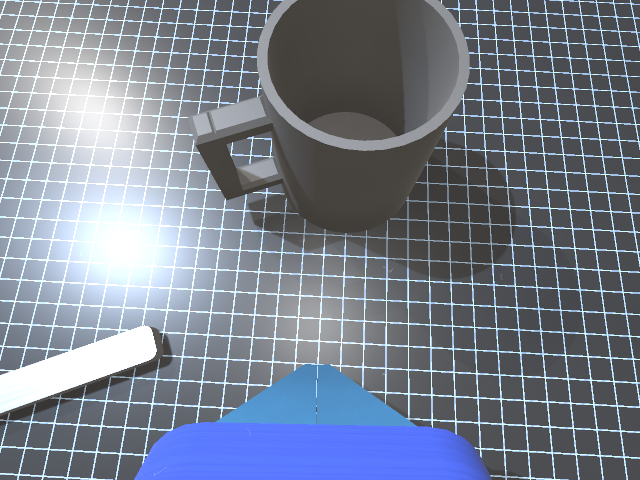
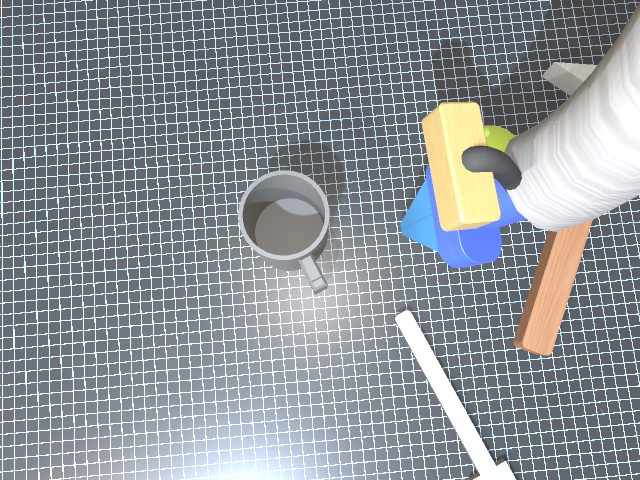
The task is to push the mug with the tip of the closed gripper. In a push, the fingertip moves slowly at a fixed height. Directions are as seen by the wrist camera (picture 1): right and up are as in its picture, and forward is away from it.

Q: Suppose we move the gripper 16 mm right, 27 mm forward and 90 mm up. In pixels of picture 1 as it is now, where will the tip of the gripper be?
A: [350, 163]

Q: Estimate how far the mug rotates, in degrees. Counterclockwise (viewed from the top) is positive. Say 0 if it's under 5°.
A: 8

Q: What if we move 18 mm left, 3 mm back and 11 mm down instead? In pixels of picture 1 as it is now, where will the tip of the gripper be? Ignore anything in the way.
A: [273, 397]
